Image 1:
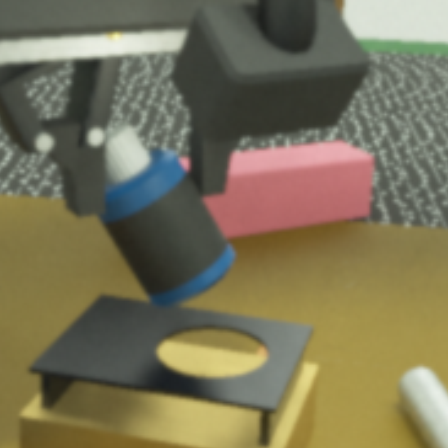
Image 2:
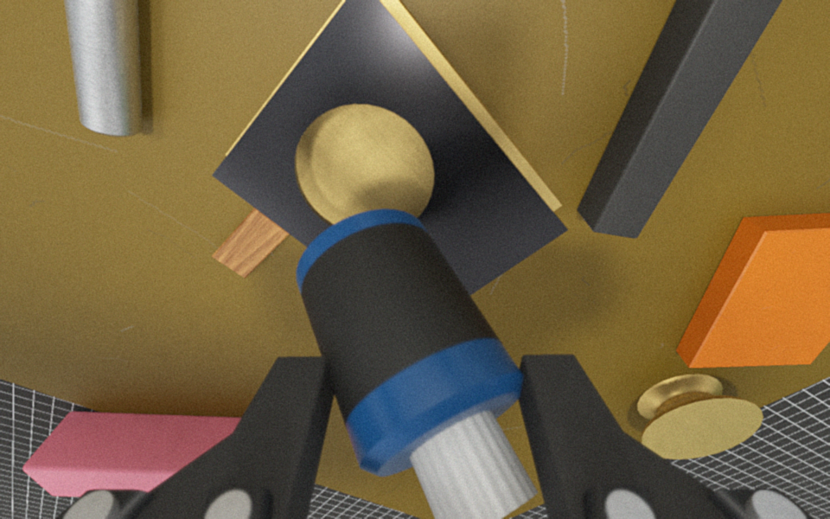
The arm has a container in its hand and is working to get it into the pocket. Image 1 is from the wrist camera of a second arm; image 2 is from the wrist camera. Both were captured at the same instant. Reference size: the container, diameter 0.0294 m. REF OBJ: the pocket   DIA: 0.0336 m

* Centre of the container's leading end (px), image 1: [195, 281]
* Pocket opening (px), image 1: [212, 349]
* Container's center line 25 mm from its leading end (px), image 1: [154, 213]
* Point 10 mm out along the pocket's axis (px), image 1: [214, 319]
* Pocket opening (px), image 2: [364, 177]
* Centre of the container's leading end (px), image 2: [362, 255]
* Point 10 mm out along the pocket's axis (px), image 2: [359, 195]
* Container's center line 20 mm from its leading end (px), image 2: [399, 331]
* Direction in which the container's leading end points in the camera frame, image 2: [-0.43, -0.72, 0.54]
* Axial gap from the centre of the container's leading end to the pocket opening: 18.2 mm
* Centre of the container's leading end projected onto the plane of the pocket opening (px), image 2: [371, 215]
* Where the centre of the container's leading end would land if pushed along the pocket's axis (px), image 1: [193, 336]
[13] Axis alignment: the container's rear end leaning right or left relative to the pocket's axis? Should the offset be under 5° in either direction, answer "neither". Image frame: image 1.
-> Left
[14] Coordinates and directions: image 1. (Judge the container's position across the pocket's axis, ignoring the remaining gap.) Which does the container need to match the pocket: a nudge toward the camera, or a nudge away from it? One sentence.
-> It needs a nudge toward the camera.
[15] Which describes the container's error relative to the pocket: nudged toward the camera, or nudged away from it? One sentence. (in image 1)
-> It's nudged away from the camera.
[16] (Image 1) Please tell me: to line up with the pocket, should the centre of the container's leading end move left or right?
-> Right
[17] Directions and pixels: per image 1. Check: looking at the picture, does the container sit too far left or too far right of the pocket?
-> Too far left
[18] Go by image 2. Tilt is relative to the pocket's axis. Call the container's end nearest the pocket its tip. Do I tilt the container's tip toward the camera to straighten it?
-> No.
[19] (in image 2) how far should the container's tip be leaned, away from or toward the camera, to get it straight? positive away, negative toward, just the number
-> +9°
